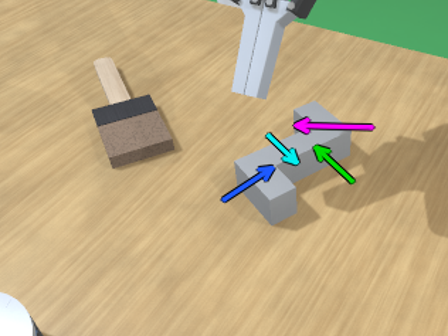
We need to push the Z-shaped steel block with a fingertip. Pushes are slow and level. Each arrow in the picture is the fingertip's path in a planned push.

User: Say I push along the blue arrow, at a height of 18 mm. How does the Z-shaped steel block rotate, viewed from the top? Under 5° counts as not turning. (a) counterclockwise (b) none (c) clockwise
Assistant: b
